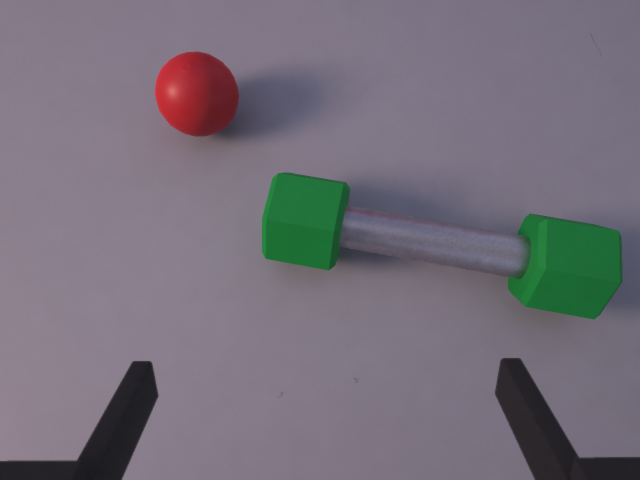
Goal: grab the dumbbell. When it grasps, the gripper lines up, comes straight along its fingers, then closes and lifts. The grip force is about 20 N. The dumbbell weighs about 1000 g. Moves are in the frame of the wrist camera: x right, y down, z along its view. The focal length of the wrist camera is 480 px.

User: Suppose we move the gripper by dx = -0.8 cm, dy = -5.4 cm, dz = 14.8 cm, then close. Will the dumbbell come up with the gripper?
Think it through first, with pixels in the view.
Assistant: Open fingertips: (231, 205) and (384, 203)
Their height above the table: 3.0 cm
Way in: a finger hits the dumbbell at (388, 221).
Answer: No.

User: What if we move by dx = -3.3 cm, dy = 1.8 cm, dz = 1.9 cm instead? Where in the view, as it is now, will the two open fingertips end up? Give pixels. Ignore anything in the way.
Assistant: (67, 419) and (360, 417)

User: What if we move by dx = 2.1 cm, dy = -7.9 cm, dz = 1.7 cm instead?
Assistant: (250, 86) and (549, 82)

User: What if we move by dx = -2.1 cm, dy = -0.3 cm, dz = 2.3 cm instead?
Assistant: (111, 347) and (397, 344)

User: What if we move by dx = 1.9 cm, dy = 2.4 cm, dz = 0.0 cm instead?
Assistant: (231, 473) and (572, 472)

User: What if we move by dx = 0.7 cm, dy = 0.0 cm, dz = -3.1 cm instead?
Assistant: (136, 424) and (592, 421)

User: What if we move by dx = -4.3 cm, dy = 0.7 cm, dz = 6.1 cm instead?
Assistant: (98, 350) and (324, 348)
